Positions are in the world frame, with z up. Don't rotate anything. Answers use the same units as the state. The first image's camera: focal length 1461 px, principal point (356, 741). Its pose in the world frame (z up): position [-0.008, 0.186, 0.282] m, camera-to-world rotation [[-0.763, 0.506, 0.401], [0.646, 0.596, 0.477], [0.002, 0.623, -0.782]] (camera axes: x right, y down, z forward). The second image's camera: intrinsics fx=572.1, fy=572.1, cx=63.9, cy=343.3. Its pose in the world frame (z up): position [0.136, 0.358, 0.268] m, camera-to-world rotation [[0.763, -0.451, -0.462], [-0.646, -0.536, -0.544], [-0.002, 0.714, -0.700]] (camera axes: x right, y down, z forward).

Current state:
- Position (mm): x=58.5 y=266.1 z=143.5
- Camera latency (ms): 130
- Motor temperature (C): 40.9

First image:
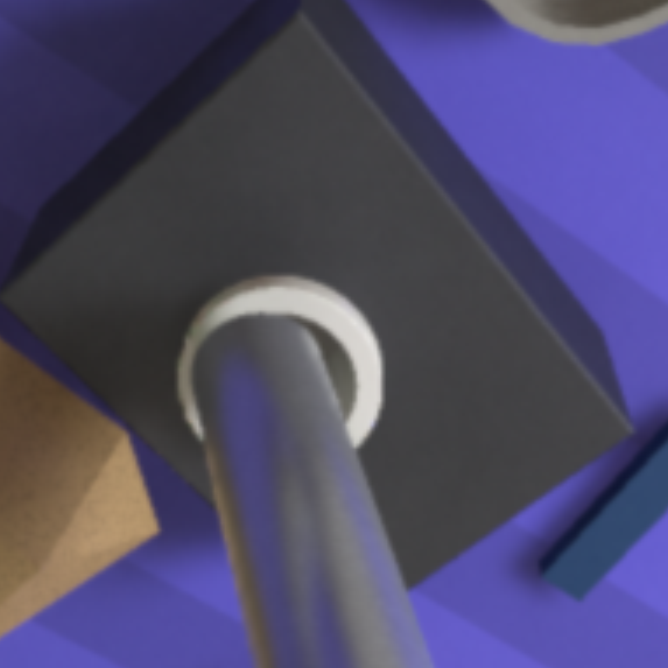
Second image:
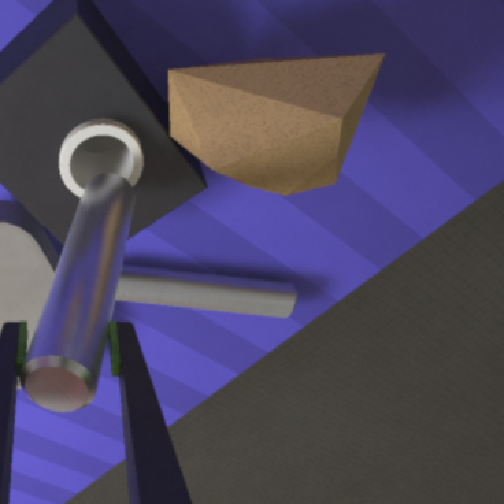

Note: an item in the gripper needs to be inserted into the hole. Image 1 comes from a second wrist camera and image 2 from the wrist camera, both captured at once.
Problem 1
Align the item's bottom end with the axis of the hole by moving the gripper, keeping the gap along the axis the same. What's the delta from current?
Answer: x=2.5 y=8.1 z=0.0
